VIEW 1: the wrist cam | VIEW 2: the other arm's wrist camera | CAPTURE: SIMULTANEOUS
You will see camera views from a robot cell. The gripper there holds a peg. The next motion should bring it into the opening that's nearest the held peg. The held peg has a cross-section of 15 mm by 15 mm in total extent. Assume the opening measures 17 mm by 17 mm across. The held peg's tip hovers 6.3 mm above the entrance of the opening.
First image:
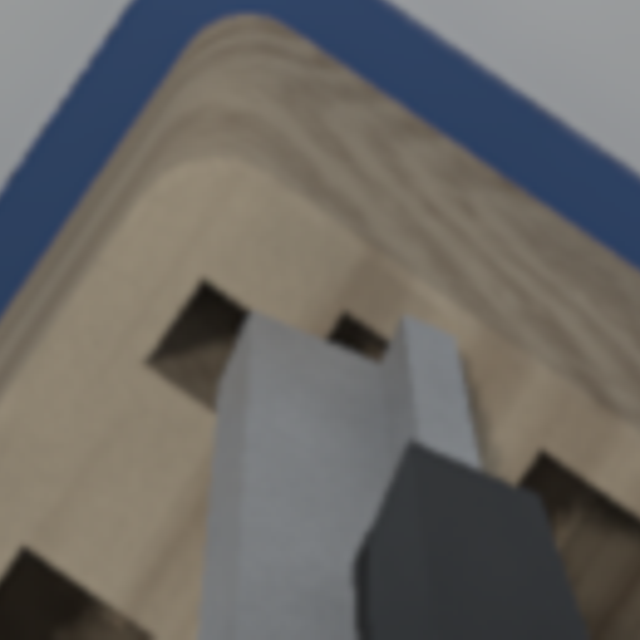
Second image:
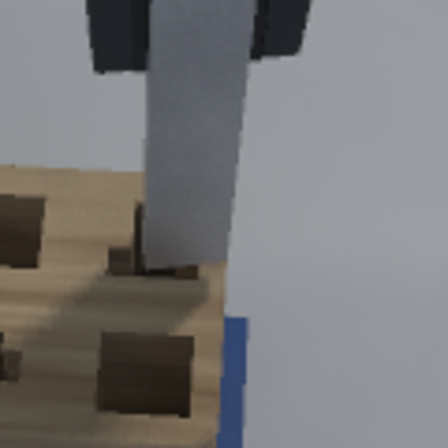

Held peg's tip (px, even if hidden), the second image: [180, 233]
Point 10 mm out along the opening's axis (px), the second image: [156, 205]
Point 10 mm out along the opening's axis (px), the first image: [256, 430]
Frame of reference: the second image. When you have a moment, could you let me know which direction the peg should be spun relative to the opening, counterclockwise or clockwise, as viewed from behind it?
Clockwise
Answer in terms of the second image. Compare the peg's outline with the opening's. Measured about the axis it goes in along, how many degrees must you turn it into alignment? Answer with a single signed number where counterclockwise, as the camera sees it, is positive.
-11 degrees
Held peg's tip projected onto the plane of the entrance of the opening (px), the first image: [326, 355]
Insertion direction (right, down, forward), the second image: [0.00, 0.40, 0.92]
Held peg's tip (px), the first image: [325, 383]
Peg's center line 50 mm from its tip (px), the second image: [192, 39]
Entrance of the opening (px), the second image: [154, 239]
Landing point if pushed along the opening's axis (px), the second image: [179, 254]
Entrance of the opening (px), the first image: [261, 383]
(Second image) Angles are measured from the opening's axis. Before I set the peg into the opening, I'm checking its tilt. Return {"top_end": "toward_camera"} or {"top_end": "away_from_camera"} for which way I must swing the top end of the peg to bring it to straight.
{"top_end": "away_from_camera"}
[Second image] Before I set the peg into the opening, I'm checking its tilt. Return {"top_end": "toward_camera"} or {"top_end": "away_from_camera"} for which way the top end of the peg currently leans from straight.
{"top_end": "toward_camera"}
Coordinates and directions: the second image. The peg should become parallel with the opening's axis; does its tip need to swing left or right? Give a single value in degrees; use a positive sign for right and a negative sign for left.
0
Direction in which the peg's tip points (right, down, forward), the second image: [0.00, 0.37, 0.93]
